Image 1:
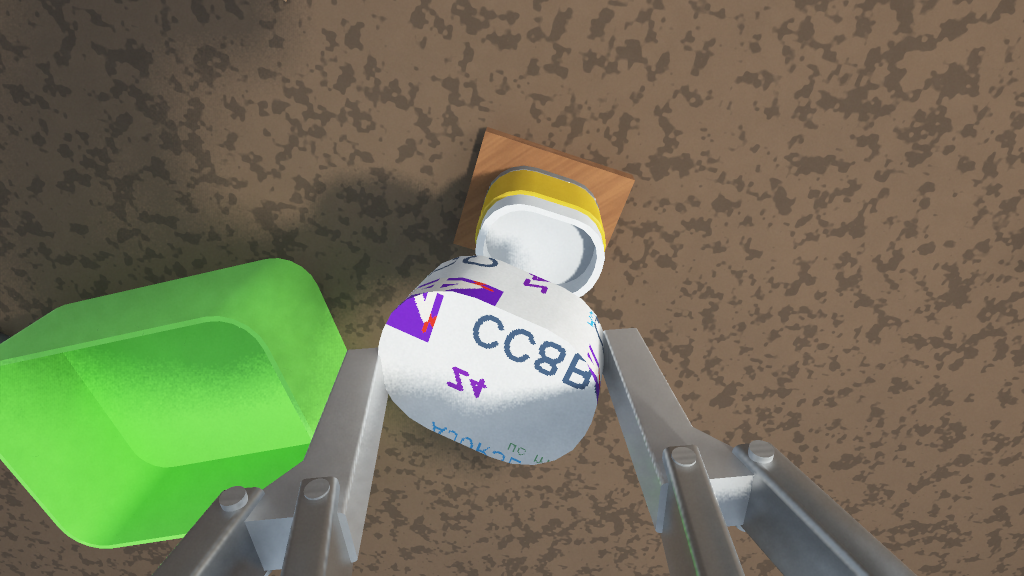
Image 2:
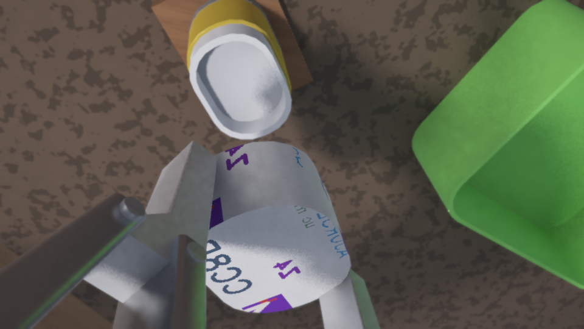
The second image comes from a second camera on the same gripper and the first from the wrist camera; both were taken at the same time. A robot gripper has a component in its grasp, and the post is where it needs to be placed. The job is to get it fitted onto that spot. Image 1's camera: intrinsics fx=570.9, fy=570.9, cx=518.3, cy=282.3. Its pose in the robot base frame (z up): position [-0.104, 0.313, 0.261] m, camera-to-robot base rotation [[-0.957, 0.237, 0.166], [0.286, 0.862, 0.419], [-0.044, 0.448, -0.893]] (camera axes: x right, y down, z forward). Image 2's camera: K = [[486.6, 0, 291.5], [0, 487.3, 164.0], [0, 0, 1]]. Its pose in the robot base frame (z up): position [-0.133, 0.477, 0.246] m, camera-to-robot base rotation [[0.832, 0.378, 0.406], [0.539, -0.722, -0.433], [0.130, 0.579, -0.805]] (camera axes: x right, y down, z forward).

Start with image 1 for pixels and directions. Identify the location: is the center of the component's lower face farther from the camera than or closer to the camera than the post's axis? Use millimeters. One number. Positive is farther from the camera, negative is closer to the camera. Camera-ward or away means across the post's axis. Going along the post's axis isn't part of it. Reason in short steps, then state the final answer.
Image 1: leading end at (507, 335), post at (539, 254)
Image 2: leading end at (262, 202), post at (242, 90)
Let g be the gap along the axis, d the offset away from image 1's camera, and s the offset to the right in image 1
s ≈ -8.9 mm
In image 1 it looks 23.3 mm out along the axis: 0.4 g + 0.91 d + 0.05 s = 23.3
In image 2 it looks 37.2 mm out along the axis: 0.45 g - 0.51 d - 0.73 s = 37.2
Solving: g = 65.3 mm, d = -2.6 mm
So: -2.6
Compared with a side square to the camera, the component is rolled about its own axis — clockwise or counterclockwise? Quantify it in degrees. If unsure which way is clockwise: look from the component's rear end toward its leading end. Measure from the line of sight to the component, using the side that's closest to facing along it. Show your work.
Across its leading end, its midline runs from (418, 296) to (597, 375)
Square to the camera, that would run from (420, 290) to (594, 380)
So it's rolled about 4° counterclockwise
So: Counterclockwise, 4 deg
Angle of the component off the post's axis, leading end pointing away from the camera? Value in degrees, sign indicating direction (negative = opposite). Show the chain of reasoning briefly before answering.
Leading end at (507, 335)
20 mm back along its center line: (488, 372)
If it were straight, that would be at (502, 377)
The difference has a component of 3.0 px closer to the camera
At about 3.22 px/mm, that's 3.0 / 3.22 = 0.9 mm
Its rear end leans asin(0.9 / 20) = 3° that way, so its leading end points farther from the camera
So: 3
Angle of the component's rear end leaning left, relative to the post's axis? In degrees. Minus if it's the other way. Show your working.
Leading end at (507, 335)
20 mm back along its center line: (488, 372)
If it were straight, that would be at (502, 377)
The difference has a component of 14.3 px left
At about 3.92 px/mm, that's 14.3 / 3.92 = 3.6 mm
Its rear end leans asin(3.6 / 20) = 10° that way, so its leading end points right
So: 10
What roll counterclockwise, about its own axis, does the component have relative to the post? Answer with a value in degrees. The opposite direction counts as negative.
-2
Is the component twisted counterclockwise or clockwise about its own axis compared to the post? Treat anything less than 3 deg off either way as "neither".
neither
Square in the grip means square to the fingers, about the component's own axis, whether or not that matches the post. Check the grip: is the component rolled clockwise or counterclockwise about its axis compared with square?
Clockwise
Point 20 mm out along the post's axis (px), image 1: (539, 277)
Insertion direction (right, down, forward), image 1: [0.04, -0.45, 0.89]
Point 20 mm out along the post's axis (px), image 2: (244, 113)
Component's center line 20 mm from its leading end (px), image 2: (273, 252)
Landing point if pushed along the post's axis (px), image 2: (250, 107)
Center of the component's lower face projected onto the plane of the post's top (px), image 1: (517, 246)
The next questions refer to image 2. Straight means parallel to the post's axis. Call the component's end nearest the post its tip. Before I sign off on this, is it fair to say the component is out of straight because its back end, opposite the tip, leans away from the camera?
Yes
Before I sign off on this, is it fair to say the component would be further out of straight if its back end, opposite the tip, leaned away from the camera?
Yes
